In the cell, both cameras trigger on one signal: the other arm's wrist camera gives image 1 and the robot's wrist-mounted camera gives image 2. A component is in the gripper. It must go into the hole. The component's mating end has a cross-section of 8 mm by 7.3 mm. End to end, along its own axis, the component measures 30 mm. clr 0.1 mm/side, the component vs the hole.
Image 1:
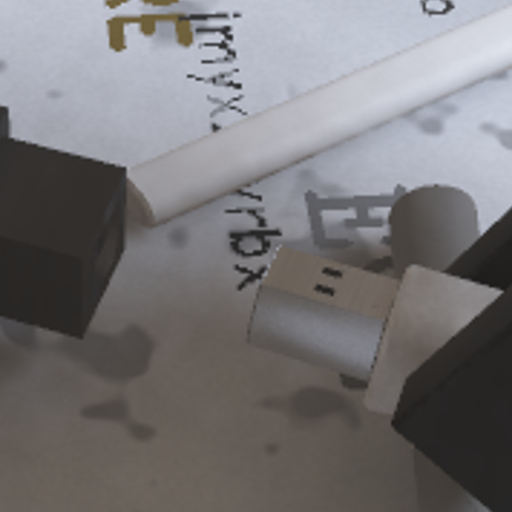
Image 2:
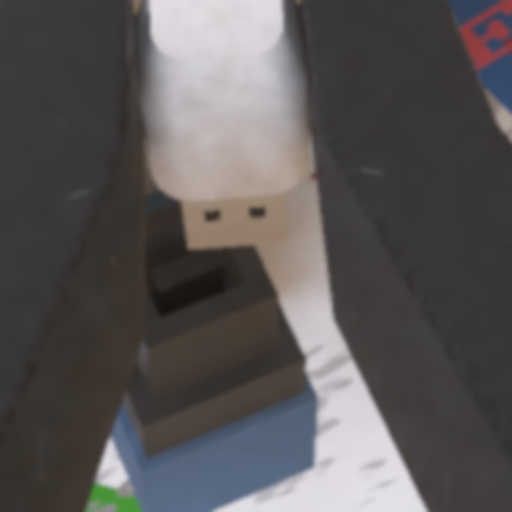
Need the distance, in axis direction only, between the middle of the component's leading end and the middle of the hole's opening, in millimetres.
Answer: 16.5

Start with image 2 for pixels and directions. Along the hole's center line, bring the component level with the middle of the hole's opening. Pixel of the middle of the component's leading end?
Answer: (238,286)

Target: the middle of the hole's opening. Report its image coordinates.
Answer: (186,264)

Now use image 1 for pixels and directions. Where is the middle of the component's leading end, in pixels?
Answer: (260,296)

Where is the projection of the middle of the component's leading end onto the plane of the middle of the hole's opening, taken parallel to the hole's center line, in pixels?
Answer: (93,252)

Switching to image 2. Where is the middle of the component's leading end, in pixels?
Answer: (235,206)

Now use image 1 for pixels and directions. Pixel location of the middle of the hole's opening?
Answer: (104,254)

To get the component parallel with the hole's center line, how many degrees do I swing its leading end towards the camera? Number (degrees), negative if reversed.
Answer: -3

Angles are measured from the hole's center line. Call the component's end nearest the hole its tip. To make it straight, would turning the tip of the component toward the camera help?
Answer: No

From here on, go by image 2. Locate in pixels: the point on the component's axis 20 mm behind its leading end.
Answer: (222,79)

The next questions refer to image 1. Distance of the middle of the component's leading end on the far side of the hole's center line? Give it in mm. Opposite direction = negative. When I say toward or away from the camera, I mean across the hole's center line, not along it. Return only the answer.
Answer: -5.0

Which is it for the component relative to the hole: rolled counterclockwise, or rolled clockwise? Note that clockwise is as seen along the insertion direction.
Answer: clockwise

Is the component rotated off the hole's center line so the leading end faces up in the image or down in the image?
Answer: up

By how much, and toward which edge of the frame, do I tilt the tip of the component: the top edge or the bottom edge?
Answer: 2° toward the bottom edge

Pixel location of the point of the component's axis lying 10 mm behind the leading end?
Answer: (364,328)

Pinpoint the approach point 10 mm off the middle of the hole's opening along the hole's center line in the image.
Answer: (202,280)

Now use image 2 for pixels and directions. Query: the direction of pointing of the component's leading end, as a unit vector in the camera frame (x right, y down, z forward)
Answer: [0.06, 0.55, 0.83]

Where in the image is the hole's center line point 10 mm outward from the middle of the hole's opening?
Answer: (182,217)

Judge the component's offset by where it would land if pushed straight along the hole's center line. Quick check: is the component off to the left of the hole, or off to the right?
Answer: It's off to the right.

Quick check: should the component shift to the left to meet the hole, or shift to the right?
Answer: It should shift to the left.
